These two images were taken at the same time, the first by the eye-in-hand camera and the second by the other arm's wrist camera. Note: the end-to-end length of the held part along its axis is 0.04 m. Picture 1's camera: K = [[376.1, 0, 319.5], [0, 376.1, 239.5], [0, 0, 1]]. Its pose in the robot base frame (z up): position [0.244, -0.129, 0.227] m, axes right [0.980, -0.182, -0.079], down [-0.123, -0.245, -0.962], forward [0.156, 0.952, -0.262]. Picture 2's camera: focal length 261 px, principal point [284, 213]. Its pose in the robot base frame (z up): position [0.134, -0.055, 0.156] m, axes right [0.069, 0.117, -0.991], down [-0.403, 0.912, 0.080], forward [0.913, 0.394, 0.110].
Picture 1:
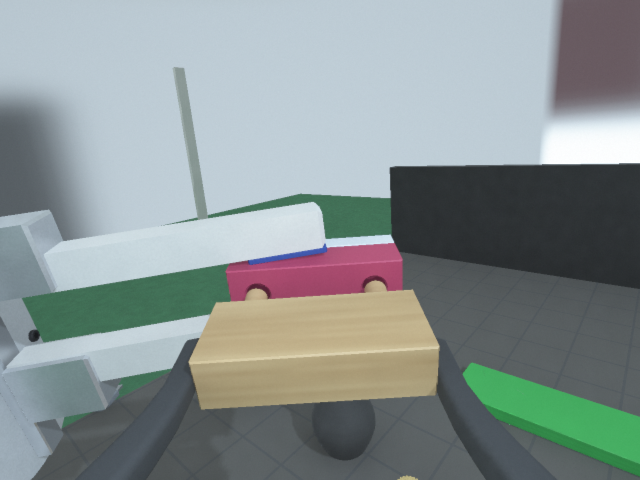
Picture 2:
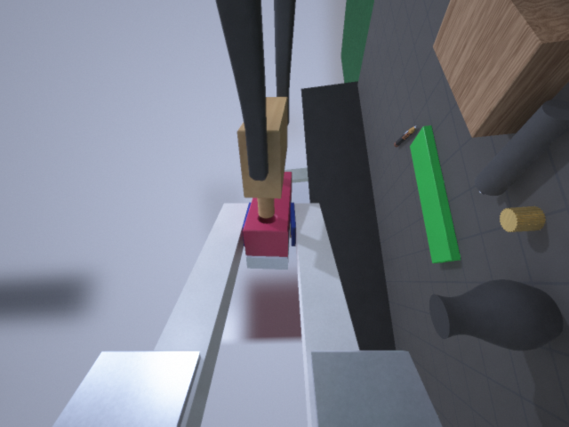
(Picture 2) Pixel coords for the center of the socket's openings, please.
[271, 195]
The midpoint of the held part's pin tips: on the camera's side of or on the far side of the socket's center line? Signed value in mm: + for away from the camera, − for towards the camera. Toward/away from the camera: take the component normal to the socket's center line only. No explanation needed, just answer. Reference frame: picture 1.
0
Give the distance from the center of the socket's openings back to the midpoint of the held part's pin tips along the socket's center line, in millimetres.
2 mm
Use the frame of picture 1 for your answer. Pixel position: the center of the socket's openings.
[315, 291]
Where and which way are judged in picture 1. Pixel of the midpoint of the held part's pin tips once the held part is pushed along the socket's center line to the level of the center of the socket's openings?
[315, 290]
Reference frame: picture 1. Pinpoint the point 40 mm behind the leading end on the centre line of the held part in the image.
[315, 379]
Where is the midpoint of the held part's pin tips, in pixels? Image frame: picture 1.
[315, 293]
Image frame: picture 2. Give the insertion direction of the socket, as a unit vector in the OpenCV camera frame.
[0.01, 0.83, 0.56]
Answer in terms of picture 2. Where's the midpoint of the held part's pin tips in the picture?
[270, 192]
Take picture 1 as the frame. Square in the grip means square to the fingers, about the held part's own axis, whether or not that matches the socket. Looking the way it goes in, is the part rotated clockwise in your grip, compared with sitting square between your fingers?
No
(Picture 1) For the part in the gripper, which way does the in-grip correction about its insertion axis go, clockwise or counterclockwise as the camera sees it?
clockwise
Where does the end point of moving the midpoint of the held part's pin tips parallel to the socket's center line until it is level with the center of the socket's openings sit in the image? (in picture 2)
[271, 195]
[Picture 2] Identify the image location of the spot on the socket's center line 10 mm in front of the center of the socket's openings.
[271, 178]
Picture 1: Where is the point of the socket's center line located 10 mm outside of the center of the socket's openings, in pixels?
[315, 307]
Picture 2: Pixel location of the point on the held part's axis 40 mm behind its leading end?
[267, 111]
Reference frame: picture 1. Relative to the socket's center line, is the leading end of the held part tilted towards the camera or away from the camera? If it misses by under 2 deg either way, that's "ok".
ok
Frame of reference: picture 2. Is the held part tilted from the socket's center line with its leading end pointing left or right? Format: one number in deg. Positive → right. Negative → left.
0
